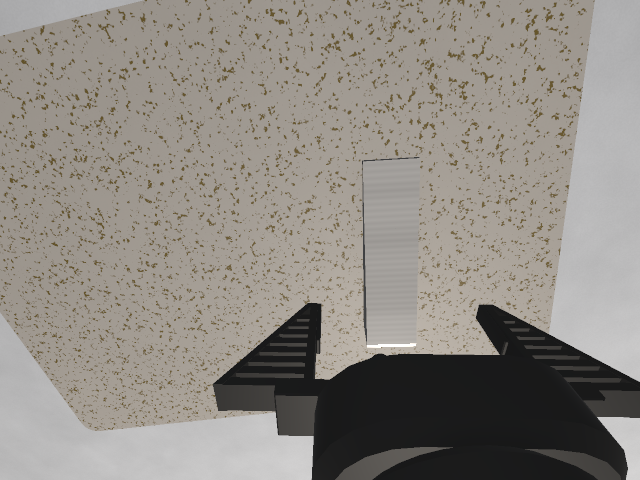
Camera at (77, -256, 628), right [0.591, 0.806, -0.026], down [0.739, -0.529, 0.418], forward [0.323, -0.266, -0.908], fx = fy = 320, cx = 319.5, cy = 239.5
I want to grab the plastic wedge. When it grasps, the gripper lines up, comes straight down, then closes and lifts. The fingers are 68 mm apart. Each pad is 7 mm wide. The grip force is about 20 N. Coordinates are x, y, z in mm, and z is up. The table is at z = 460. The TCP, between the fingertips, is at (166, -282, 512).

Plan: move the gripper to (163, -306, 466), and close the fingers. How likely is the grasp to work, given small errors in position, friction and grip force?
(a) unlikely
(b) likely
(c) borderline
a

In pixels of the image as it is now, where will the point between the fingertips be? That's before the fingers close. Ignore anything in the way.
(345, 278)

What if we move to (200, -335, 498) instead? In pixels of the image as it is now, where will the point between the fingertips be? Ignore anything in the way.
(341, 380)

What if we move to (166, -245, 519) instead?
(484, 276)

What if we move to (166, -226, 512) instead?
(521, 243)

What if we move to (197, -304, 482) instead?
(382, 332)
